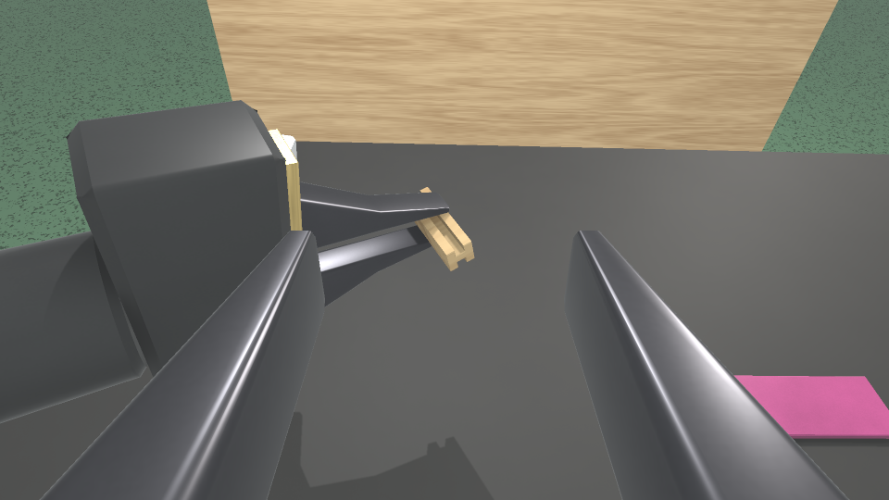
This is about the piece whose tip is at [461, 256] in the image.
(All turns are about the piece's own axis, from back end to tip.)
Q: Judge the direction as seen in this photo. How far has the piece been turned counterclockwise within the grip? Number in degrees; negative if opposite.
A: +20
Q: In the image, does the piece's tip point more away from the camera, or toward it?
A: Toward
